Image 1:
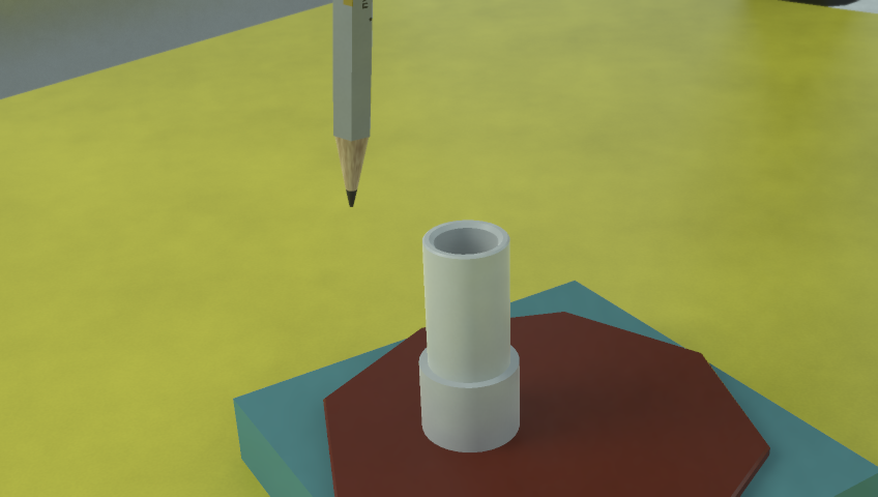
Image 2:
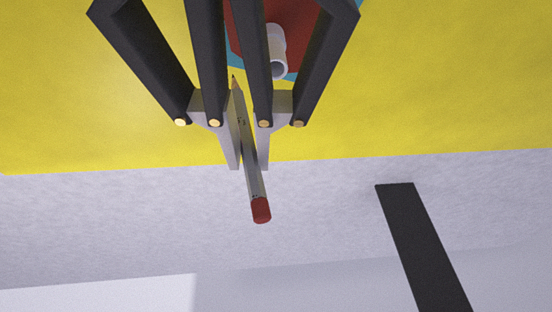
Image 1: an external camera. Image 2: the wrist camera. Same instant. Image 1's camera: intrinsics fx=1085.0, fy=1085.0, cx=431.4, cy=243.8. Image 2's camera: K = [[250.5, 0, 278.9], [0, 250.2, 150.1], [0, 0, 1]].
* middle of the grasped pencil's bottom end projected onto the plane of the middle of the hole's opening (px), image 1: x=351, y=207
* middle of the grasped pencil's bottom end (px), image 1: x=351, y=206
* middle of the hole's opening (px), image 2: x=275, y=70
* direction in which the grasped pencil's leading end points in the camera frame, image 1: [-0.05, 0.83, 0.55]
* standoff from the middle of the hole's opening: 0.2 mm
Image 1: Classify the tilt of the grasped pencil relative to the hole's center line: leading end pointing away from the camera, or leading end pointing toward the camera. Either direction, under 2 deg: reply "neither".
away
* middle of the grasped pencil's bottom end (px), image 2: x=232, y=74
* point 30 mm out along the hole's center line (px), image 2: x=278, y=97
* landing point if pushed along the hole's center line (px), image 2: x=232, y=74
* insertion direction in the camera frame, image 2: [-0.09, -0.80, 0.60]
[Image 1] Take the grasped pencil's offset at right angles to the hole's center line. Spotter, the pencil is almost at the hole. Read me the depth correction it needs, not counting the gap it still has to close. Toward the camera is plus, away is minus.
+19.3 mm
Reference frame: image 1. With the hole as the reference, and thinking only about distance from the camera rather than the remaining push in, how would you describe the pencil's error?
Further from the camera than the target
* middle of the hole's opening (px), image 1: x=465, y=237
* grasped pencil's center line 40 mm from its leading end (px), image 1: x=352, y=43
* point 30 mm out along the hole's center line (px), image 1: x=462, y=104
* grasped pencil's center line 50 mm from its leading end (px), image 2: x=243, y=125
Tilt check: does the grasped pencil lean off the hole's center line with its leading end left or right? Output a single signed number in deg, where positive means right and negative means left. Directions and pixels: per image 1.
-5
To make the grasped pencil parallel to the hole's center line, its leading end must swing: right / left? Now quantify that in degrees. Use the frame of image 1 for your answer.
right, 5 deg
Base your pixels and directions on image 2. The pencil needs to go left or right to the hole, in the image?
Right
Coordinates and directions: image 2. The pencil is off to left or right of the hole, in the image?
Left
